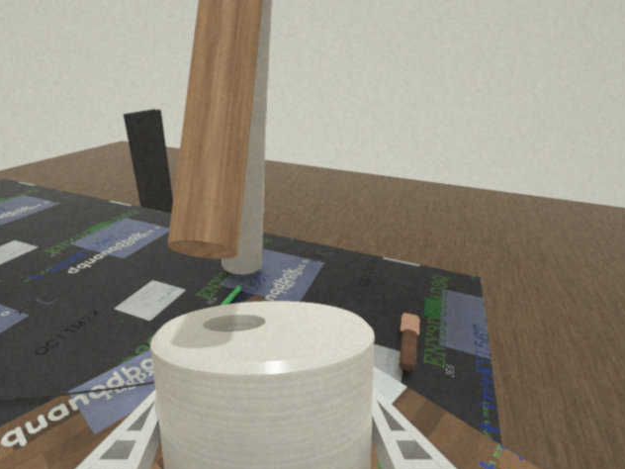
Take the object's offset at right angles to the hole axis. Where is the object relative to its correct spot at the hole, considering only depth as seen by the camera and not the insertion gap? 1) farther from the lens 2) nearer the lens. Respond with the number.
2
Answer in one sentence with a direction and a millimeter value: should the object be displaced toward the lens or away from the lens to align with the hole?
It should be displaced 20.6 mm away from the lens.
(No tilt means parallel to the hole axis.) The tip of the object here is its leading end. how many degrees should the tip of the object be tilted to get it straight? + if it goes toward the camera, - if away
-17.8°
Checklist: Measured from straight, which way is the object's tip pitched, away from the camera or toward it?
The tip is pitched 17.8° toward the camera.
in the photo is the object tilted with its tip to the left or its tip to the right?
left
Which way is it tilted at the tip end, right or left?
left
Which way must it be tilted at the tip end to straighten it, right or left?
right
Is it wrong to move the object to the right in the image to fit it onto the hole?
No
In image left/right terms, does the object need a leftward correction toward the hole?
No
